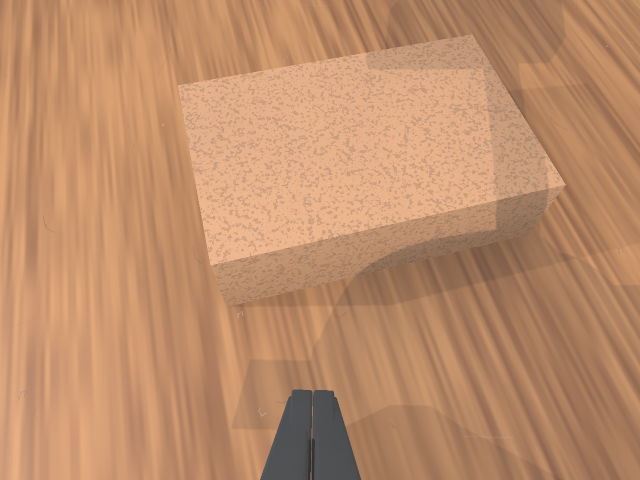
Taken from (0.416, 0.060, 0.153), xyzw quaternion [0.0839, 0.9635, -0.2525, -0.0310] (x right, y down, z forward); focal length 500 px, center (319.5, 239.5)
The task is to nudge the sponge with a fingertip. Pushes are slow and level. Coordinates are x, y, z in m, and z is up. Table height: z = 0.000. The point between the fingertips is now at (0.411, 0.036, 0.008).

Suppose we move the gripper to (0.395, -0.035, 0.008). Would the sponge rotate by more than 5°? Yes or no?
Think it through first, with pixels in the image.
The push goes from (312, 420) to (323, 199).
In the image, it goes mostly up.
The center of mass is at (357, 161). Projected to the push's height, it's at (355, 173).
The push's line passes left of the center of mass.
Pushing up, left of the center of mass, turns it clockwise.
Answer: Yes

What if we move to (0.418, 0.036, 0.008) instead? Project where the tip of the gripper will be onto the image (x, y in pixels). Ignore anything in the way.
(287, 424)

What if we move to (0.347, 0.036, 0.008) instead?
(531, 379)
